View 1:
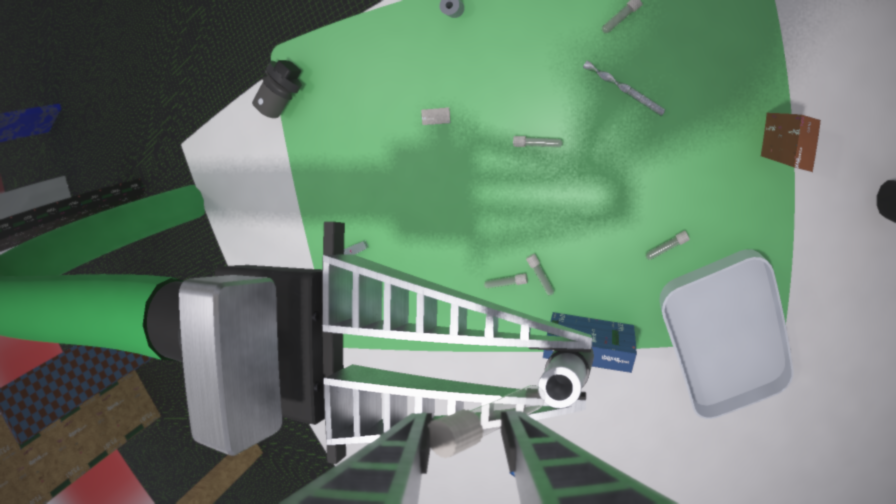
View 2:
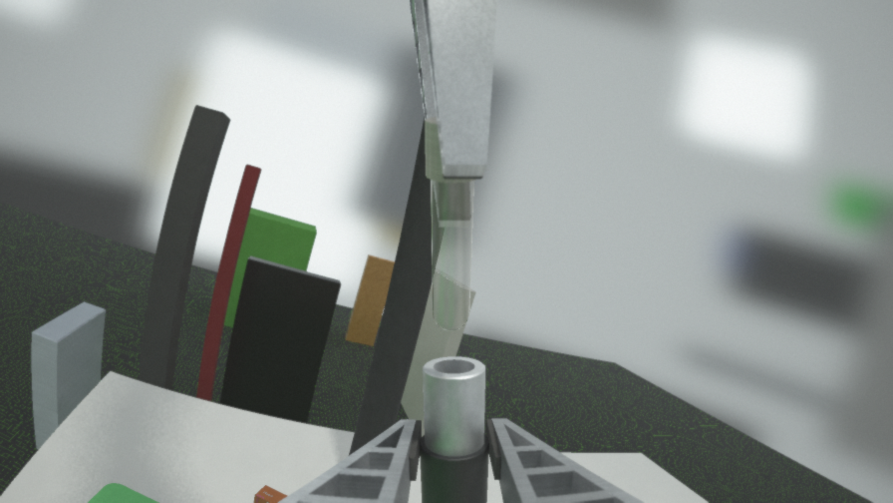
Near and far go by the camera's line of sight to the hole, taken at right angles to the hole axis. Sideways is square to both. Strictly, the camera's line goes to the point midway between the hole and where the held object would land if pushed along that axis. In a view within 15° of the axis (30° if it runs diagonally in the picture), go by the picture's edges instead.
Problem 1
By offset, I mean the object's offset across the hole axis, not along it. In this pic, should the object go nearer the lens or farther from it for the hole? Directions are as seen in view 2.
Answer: Farther
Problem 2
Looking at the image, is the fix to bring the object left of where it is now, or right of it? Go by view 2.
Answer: The fix is to bring it right.
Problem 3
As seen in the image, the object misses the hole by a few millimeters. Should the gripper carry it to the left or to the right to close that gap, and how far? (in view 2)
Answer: To the right, 1 mm
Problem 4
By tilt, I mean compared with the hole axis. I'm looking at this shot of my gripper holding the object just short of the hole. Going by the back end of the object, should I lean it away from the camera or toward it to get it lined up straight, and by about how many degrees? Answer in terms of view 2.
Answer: Away from the camera, 21.2°
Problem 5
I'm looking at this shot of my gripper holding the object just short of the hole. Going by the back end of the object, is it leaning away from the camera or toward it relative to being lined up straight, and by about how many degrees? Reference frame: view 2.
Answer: Toward the camera, 21.2°
